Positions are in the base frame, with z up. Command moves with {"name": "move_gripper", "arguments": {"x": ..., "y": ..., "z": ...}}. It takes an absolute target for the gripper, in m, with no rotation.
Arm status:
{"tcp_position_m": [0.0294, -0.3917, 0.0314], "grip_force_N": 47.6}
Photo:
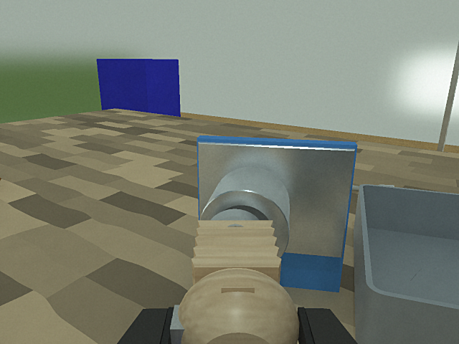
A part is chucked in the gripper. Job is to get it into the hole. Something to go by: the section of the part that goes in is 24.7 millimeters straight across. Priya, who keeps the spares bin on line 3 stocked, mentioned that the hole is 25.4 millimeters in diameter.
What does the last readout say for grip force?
47.6 N
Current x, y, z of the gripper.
[0.0294, -0.3917, 0.0314]
